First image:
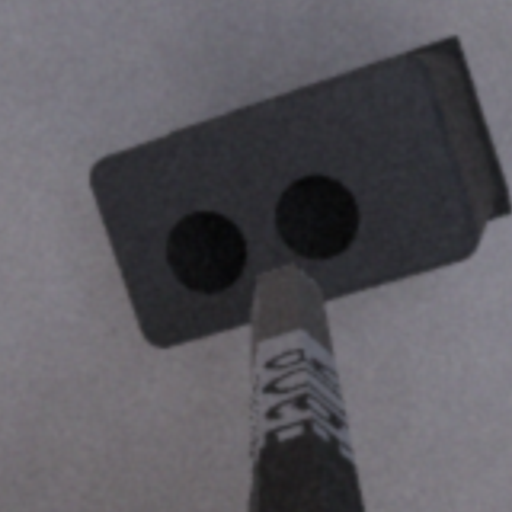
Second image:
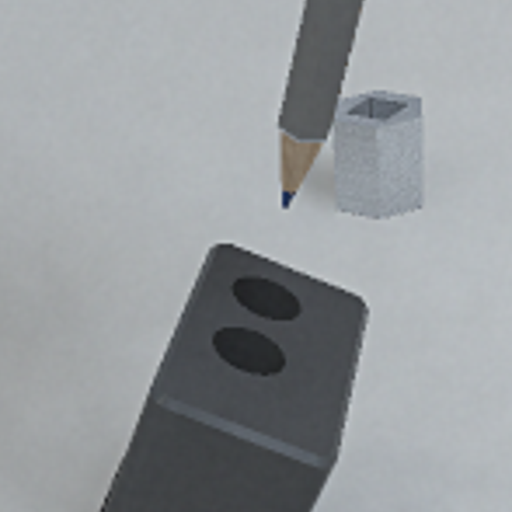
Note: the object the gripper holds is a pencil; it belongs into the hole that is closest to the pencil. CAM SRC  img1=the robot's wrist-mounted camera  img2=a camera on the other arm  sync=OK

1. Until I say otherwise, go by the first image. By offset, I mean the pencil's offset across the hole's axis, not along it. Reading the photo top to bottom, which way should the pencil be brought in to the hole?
Toward the top

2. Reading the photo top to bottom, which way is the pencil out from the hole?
Toward the bottom

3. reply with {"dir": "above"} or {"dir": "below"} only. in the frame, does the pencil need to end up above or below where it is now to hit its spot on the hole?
{"dir": "above"}

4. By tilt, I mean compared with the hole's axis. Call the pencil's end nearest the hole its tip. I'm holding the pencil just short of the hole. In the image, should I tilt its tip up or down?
Down

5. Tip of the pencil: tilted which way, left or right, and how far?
12° to the left

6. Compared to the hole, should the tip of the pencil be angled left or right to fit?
Right.
